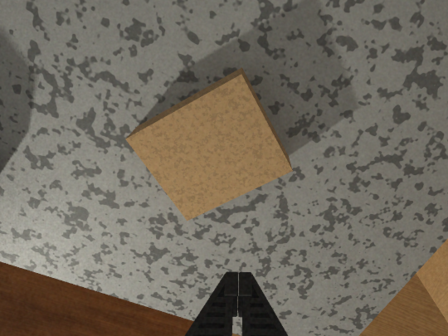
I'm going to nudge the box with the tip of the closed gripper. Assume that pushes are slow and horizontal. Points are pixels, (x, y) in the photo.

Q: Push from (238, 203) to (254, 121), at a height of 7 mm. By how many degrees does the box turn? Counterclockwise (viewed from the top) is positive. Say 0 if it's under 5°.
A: 30
